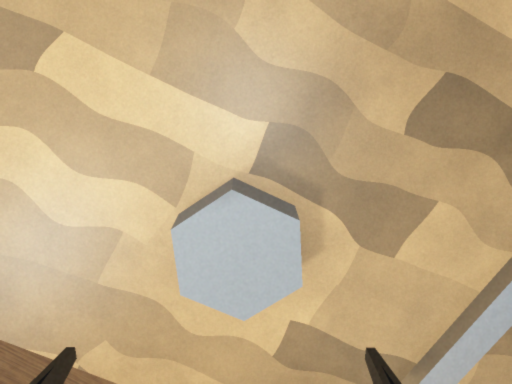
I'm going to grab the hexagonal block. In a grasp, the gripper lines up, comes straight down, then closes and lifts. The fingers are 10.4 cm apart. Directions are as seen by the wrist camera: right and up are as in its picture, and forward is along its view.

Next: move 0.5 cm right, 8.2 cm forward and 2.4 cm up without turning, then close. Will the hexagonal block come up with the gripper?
Yes

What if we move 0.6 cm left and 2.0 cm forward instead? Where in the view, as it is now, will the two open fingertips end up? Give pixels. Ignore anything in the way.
(83, 333) and (338, 333)
